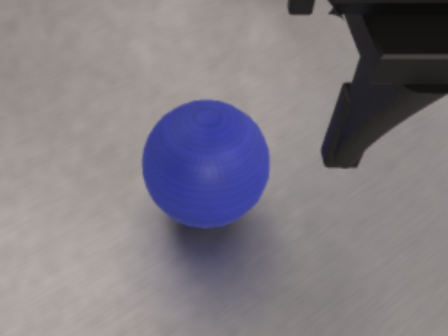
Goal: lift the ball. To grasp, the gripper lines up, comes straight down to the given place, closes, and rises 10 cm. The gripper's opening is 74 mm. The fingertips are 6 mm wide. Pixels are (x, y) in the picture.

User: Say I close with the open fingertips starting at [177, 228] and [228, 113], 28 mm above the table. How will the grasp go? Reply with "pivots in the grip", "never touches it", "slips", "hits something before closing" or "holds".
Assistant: holds
